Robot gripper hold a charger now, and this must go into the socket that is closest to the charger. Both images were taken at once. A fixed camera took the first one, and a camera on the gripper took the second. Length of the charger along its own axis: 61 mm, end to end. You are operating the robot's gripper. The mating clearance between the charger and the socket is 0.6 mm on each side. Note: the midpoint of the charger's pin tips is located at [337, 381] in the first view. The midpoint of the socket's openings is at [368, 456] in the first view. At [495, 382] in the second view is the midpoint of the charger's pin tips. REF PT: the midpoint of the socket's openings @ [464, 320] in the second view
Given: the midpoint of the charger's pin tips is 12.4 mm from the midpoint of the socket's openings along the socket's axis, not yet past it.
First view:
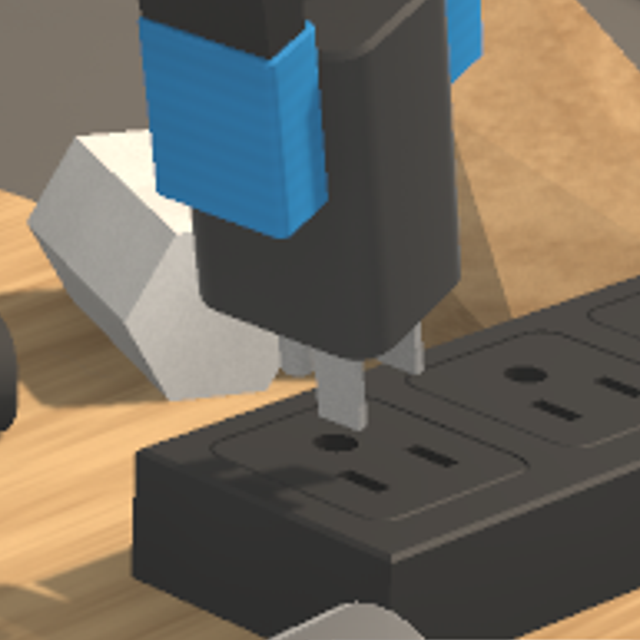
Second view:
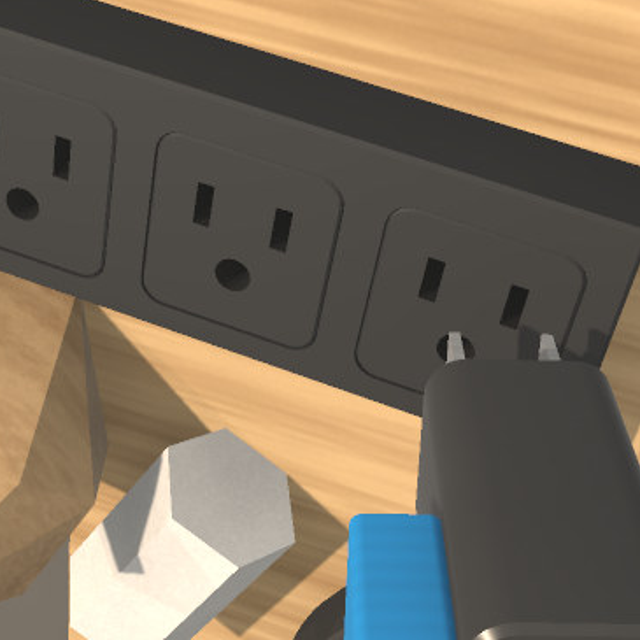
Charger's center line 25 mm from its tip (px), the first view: [325, 224]
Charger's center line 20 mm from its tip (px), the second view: [515, 471]
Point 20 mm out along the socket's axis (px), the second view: [433, 401]
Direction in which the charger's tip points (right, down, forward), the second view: [-0.01, -0.44, 0.90]
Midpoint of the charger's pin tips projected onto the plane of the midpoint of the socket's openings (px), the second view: [511, 333]
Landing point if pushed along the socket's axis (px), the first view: [333, 471]
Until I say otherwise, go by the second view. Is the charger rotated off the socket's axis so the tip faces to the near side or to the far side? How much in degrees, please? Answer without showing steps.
8 degrees to the far side
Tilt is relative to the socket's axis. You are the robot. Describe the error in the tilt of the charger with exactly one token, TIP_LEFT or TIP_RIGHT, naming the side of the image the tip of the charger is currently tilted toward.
TIP_LEFT
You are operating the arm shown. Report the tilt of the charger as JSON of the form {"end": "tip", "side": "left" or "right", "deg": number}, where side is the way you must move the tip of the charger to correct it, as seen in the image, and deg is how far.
{"end": "tip", "side": "right", "deg": 17}
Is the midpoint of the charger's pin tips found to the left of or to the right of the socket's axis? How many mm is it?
7 mm right
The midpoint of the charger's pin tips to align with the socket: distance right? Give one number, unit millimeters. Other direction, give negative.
-7
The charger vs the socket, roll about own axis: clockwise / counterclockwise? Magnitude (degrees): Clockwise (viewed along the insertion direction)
9 degrees counterclockwise
